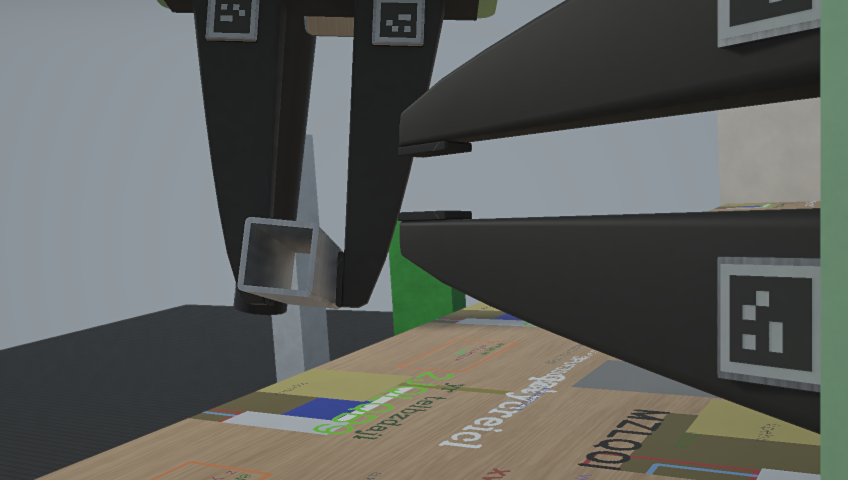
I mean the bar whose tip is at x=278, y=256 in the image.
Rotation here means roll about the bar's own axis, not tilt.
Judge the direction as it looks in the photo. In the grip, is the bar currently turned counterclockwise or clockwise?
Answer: clockwise
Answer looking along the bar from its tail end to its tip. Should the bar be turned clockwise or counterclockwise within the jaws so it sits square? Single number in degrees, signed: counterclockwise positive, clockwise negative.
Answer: -4
